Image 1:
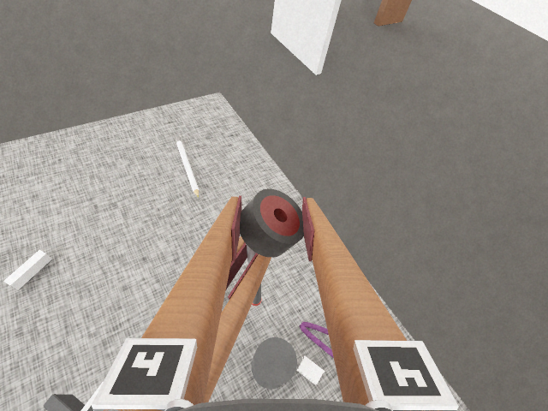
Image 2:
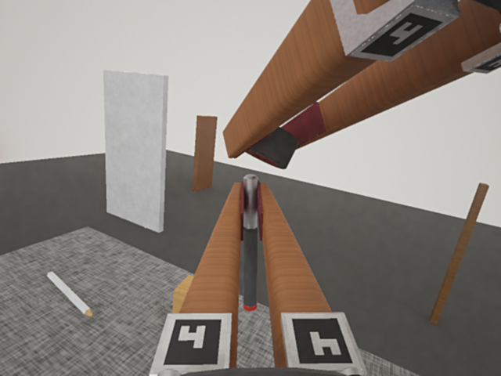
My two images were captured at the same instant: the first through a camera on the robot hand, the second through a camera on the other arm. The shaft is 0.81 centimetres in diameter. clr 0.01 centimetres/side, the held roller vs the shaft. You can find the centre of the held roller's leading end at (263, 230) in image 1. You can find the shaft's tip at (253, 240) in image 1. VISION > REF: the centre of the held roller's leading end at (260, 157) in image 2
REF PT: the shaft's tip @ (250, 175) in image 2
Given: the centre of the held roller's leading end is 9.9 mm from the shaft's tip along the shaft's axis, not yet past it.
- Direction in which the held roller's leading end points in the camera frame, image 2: [-0.44, 0.90, 0.00]
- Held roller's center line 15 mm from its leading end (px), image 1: (278, 217)
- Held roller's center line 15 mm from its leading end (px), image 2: (271, 134)

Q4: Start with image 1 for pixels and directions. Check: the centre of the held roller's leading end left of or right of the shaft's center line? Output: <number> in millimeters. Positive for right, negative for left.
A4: 6.3

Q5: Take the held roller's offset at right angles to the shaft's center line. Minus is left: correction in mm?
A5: -6.3 mm
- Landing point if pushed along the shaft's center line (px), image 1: (263, 240)

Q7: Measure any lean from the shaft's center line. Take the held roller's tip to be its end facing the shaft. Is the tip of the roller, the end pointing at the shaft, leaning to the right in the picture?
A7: No

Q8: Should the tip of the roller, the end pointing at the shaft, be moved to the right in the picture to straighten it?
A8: Yes
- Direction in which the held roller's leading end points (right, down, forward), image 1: [-0.53, 0.53, 0.66]
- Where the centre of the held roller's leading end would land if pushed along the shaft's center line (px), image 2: (259, 174)

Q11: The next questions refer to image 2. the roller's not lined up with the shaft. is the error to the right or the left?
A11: to the right

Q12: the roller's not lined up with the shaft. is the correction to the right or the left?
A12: to the left

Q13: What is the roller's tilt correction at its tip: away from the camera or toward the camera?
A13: The tip needs 17° away from the camera.
